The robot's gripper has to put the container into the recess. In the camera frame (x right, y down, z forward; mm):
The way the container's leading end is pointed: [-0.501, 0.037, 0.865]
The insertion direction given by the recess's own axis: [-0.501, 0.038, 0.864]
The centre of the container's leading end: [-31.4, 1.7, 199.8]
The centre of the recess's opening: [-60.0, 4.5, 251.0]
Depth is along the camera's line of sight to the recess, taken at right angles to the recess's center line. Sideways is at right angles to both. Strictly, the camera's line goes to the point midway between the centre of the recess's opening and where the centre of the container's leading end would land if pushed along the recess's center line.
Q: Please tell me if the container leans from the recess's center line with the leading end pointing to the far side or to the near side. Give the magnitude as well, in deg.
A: 0 degrees
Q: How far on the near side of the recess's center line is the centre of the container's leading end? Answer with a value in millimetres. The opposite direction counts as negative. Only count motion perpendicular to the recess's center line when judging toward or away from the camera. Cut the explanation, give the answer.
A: 1
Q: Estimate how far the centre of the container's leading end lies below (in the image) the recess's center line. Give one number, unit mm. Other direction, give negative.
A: -1
